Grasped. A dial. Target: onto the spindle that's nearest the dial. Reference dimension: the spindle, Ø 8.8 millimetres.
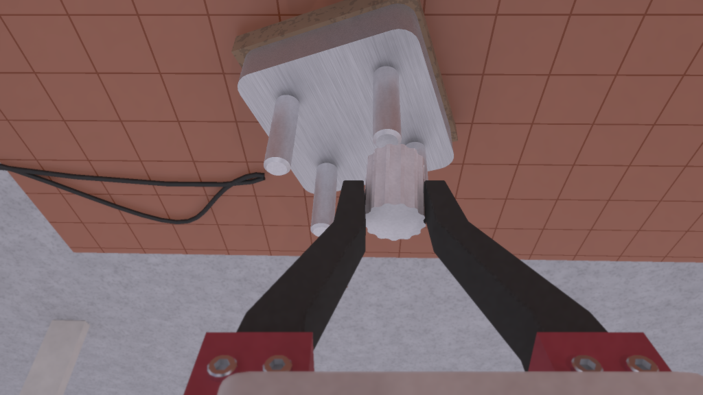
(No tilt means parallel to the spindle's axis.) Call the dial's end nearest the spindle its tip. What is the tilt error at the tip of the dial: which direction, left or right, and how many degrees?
Right, 2.2°

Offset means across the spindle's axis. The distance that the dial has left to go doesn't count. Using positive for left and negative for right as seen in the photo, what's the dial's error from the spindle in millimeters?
-2 mm

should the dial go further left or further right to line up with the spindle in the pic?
further left
